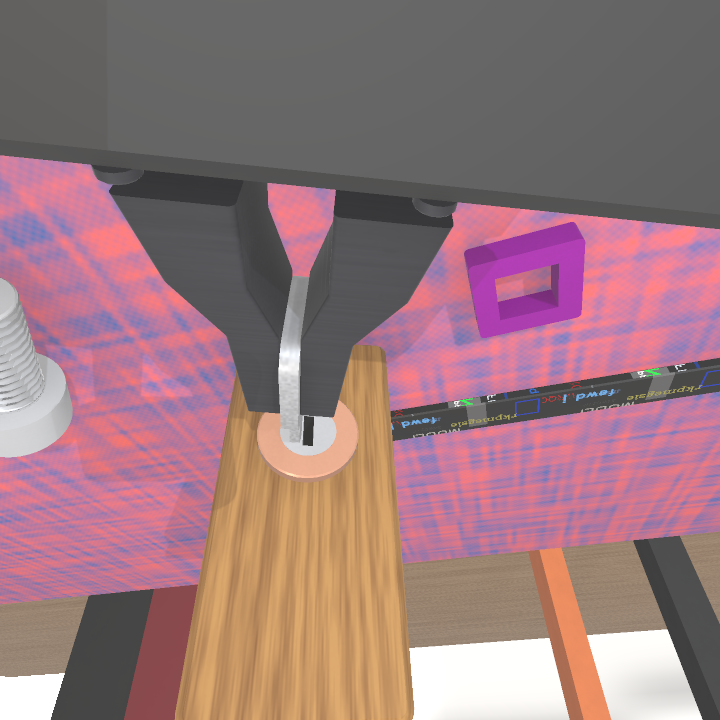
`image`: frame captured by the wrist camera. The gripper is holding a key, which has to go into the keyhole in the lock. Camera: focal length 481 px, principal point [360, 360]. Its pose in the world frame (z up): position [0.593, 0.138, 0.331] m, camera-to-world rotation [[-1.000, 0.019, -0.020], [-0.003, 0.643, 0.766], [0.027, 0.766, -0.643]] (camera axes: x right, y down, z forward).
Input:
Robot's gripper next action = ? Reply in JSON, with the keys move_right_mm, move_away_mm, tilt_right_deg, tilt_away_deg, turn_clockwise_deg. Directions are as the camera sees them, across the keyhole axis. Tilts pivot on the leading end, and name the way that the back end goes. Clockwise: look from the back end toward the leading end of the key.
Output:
{"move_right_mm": 3.0, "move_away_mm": 3.6, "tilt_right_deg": 0, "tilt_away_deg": 0, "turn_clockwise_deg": -3}

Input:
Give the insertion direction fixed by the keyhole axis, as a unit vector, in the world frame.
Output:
[0.10, 1.00, 0.00]

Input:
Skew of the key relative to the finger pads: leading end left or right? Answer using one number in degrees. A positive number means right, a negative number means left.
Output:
0.0

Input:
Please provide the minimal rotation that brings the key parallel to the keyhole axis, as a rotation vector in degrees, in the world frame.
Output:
[0, 0, 0]

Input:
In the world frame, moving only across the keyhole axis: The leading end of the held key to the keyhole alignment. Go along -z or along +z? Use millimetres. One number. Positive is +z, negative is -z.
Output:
-3.7
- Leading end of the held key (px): [296, 433]
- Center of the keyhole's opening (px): [308, 430]
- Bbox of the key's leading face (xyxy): [291, 428, 301, 438]
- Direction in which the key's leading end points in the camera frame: [-0.10, 0.64, 0.76]
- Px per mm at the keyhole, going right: 3.8
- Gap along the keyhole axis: 4.6 mm
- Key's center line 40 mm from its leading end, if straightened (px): [296, 320]
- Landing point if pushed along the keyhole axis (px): [296, 442]
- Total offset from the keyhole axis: 4.7 mm
